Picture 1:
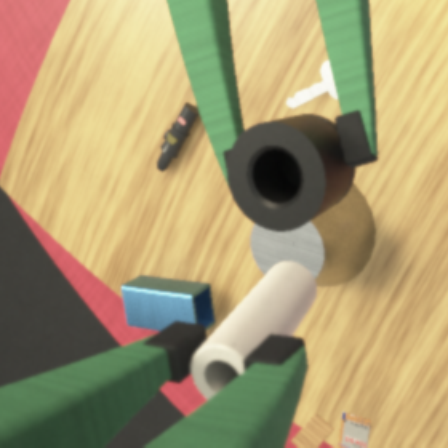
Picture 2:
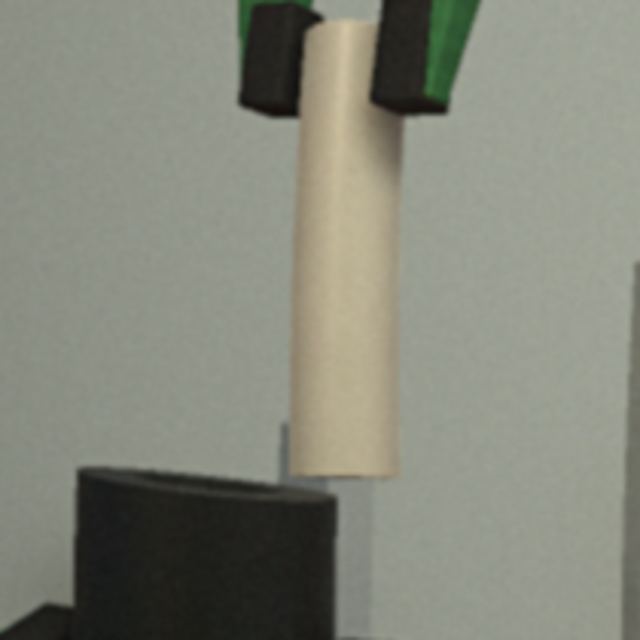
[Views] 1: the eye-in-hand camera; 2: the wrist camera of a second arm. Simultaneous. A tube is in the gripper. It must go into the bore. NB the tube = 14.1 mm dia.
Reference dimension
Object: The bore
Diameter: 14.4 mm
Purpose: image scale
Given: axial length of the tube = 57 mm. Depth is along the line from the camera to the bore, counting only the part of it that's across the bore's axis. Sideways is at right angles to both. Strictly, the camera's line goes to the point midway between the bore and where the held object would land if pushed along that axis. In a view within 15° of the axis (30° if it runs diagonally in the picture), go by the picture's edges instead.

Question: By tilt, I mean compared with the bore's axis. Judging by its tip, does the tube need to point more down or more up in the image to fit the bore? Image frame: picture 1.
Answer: down
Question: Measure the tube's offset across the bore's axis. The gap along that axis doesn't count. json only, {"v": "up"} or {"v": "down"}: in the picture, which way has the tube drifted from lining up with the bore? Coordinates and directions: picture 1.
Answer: {"v": "down"}
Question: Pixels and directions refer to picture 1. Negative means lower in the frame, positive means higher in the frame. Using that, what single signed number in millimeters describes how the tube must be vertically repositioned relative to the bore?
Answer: +26.3 mm
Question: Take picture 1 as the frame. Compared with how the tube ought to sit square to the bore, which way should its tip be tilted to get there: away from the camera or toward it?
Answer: Toward it
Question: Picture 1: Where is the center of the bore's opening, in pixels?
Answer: [274, 177]
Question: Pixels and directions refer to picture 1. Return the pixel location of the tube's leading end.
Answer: [291, 286]
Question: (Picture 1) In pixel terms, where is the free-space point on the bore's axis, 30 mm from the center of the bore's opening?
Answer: [225, 197]
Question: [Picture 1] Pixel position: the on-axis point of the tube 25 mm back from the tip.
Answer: [265, 320]
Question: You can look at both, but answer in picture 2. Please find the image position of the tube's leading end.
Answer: [345, 477]
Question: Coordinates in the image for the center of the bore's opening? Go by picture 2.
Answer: [207, 484]
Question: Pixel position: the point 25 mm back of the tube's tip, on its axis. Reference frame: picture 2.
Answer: [345, 277]
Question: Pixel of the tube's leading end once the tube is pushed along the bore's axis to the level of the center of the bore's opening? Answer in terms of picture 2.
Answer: [345, 484]
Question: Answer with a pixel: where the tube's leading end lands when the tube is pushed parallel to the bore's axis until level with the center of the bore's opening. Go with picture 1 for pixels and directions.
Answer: [293, 285]
